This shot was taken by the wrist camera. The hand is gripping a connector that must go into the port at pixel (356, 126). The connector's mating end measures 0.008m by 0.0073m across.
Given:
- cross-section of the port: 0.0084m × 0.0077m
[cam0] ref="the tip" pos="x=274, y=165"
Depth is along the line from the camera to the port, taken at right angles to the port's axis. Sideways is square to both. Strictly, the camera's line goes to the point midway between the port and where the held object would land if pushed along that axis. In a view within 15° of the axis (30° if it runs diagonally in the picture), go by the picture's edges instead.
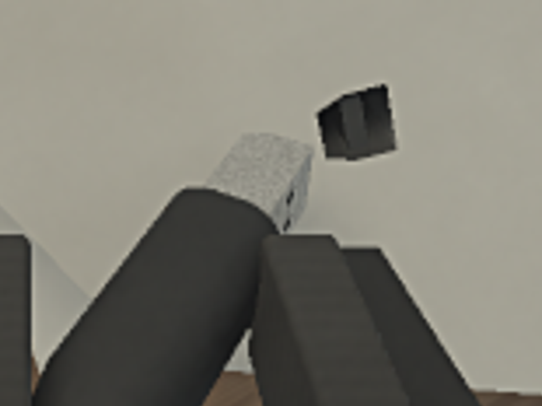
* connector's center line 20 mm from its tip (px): x=188, y=291
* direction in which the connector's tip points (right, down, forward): [0.53, -0.52, 0.67]
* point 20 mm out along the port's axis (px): x=416, y=231
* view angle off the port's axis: 33°
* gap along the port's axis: 8 mm
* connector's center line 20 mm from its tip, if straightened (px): x=324, y=286
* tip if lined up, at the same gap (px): x=379, y=166
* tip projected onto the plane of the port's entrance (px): x=258, y=126

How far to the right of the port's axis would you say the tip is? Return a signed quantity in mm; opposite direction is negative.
-9

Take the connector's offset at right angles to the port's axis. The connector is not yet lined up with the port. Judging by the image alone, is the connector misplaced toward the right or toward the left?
Toward the left

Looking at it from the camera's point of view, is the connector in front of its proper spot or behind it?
front

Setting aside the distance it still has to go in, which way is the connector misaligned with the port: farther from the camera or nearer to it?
Nearer

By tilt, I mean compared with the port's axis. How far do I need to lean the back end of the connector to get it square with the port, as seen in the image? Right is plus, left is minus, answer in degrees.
33°

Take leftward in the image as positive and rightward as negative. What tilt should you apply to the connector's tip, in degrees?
33°

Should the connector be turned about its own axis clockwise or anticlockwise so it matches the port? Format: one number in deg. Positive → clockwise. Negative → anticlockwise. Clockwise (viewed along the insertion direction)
-17

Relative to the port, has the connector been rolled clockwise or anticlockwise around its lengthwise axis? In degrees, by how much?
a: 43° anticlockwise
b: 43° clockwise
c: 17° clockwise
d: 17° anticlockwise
c
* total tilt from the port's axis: 34°
